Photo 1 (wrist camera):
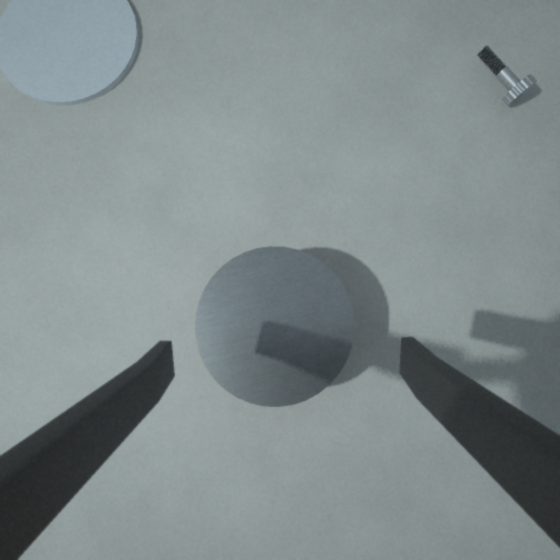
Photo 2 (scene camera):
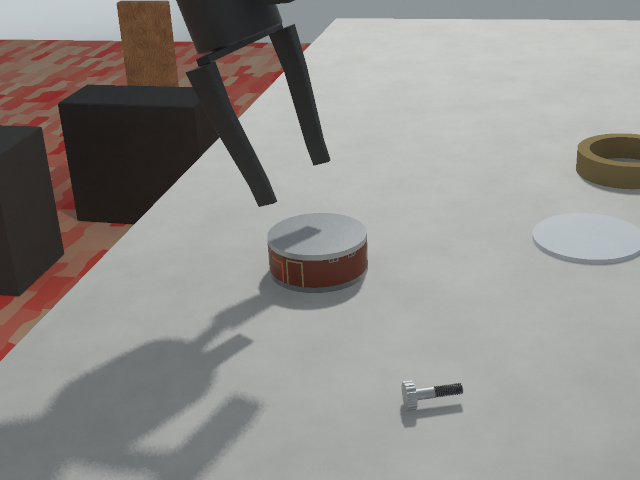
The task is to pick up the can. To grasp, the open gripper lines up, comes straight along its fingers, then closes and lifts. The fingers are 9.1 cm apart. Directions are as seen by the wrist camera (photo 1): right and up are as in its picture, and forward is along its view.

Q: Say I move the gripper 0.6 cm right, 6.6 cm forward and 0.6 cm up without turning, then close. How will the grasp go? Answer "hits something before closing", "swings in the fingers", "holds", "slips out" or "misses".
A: hits something before closing

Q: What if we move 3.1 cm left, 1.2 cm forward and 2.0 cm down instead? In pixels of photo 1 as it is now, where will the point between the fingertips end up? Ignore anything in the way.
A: (214, 398)

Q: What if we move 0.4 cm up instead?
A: (286, 348)

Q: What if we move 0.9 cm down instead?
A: (286, 379)

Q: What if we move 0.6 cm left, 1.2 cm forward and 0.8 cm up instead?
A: (272, 333)
